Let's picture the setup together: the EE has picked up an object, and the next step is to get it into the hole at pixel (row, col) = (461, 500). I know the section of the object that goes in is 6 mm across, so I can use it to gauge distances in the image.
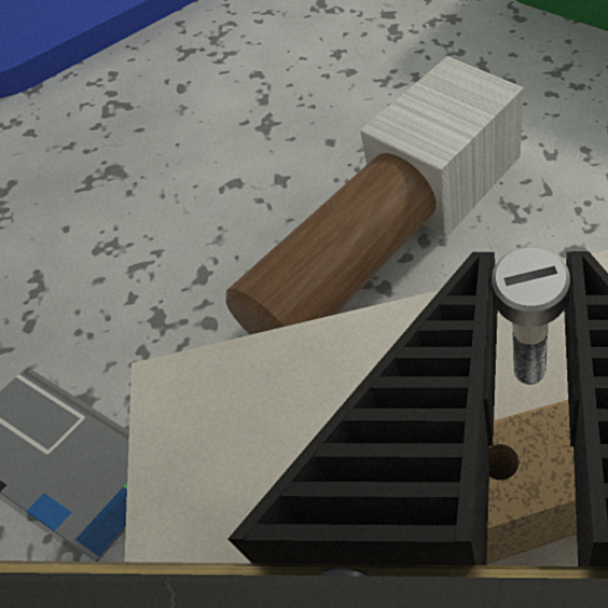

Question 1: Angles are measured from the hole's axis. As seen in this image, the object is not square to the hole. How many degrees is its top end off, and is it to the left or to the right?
2 degrees, to the left
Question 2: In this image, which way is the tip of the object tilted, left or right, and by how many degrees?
Right, 2 degrees
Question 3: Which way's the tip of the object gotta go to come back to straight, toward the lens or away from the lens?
Toward
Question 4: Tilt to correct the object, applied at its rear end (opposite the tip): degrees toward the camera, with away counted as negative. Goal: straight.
-2°
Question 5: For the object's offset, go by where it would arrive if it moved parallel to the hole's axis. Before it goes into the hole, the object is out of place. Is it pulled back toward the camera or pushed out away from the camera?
Pushed out
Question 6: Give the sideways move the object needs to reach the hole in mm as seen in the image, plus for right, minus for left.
-4 mm
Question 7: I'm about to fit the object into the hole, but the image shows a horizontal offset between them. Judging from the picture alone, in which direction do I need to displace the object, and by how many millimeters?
Left, 4 mm.
